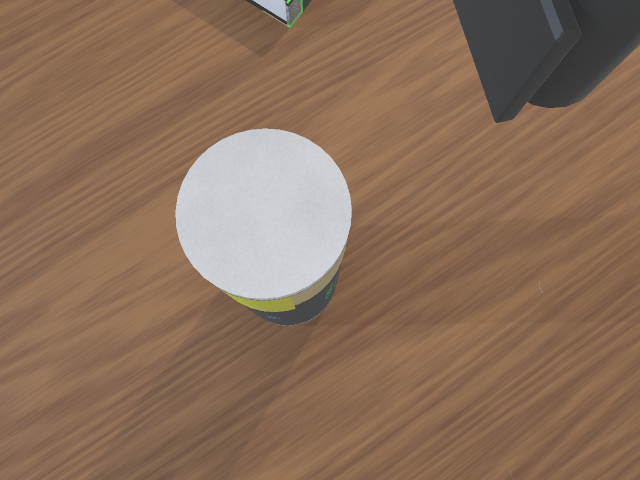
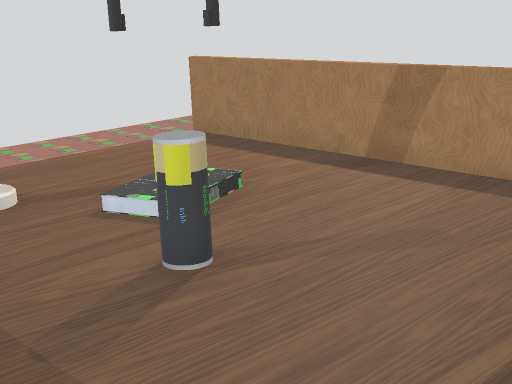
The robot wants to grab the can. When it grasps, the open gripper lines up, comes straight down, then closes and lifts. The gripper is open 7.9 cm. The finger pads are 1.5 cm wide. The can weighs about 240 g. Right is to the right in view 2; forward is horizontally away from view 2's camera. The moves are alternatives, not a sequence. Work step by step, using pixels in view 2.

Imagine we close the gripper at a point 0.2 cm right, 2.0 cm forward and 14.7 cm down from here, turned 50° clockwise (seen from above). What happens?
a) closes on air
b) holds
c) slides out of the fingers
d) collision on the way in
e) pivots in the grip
Open fingertips: (148, 173) and (214, 179)
Their height above the table: 9.2 cm
Way in: clear.
The fingers overlap it by 4.2 cm from their tips.
Width at the pads: 5.2 cm
Once gripped, the pads press on it head-on.
Weight: about 240 g
Center of mass: (183, 199), 0.3 cm horizontally from the middle of where it's gripped
The pads can hold that.
Answer: b

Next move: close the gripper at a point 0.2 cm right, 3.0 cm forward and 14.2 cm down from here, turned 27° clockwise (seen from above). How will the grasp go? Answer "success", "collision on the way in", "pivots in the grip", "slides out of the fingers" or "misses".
Open fingertips: (144, 170) and (220, 168)
Their height above the table: 9.7 cm
Way in: clear.
The fingers overlap it by 3.7 cm from their tips.
Width at the pads: 5.2 cm
Once gripped, the pads press on it head-on.
Weight: about 240 g
Center of mass: (183, 199), 0.6 cm horizontally from the middle of where it's gripped
The pads can hold that.
Answer: success

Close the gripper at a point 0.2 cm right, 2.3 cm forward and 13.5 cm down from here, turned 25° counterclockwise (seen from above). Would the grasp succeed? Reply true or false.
Open fingertips: (150, 171) and (208, 157)
Their height above the table: 10.4 cm
Way in: clear.
The fingers overlap it by 3.0 cm from their tips.
Width at the pads: 5.2 cm
Once gripped, the pads press on it head-on.
Weight: about 240 g
Center of mass: (183, 199), 0.1 cm horizontally from the middle of where it's gripped
The pads can hold that.
Answer: true

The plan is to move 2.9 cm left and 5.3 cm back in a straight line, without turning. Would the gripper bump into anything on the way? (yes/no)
Path of the gripper's tip: (166, 28) to (124, 31)
Height above the table: 23.9 cm to 23.9 cm
Nothing is in the way.
Answer: no

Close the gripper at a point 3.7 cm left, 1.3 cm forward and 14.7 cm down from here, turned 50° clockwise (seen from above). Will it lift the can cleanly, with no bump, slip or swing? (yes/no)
Open fingertips: (109, 177) and (174, 183)
Their height above the table: 9.2 cm
Way in: a finger hits the can at (173, 140).
Answer: no

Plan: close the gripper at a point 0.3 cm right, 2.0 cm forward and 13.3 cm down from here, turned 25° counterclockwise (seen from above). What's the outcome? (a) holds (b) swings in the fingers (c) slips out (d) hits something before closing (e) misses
Open fingertips: (150, 170) and (209, 156)
Their height above the table: 10.6 cm
Way in: clear.
The fingers overlap it by 2.8 cm from their tips.
Width at the pads: 5.2 cm
Once gripped, the pads press on it head-on.
Weight: about 240 g
Center of mass: (183, 199), 0.2 cm horizontally from the middle of where it's gripped
The pads can hold that.
Answer: a

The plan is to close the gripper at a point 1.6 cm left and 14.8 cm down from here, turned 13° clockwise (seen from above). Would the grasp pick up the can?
Open fingertips: (119, 186) and (200, 180)
Their height above the table: 9.1 cm
Way in: a finger hits the can at (197, 136).
Answer: No.

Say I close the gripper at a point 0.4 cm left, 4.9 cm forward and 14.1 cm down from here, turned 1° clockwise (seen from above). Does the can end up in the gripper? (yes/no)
Open fingertips: (140, 169) and (213, 160)
Their height above the table: 9.8 cm
Way in: clear.
The fingers overlap it by 3.6 cm from their tips.
They meet a corner or a slope.
That's too steep for friction to hold.
Answer: no
